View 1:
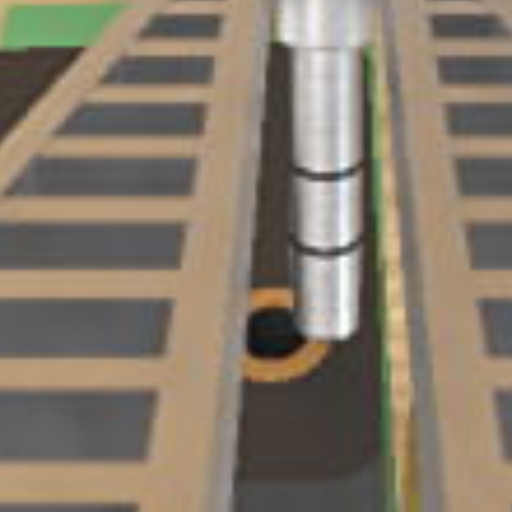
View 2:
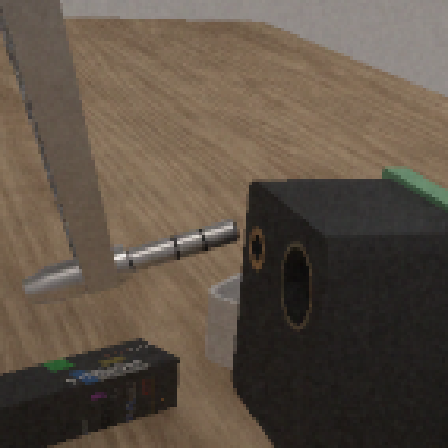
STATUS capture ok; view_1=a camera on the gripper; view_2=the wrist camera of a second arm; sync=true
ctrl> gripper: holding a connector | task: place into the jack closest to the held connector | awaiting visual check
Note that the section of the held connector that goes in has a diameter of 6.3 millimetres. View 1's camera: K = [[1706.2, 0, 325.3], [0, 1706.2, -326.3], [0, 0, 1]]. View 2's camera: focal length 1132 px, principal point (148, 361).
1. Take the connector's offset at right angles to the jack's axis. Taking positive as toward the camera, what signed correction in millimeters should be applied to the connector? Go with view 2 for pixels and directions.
+4 mm

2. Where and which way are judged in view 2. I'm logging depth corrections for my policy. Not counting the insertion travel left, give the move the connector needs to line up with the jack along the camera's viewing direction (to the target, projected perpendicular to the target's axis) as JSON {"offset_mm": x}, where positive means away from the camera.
{"offset_mm": -4}

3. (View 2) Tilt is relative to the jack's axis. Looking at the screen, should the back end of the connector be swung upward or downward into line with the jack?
upward

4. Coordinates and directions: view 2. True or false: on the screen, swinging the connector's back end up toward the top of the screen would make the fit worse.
False

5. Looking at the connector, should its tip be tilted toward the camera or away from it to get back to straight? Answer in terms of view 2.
away

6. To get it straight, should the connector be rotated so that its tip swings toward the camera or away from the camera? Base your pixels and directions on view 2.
Away from the camera

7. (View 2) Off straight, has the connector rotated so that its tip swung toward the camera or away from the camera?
Toward the camera

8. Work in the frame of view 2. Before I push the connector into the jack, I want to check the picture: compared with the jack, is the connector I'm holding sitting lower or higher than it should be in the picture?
higher

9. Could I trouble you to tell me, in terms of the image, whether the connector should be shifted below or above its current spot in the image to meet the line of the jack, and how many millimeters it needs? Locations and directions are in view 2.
Below, 5 mm
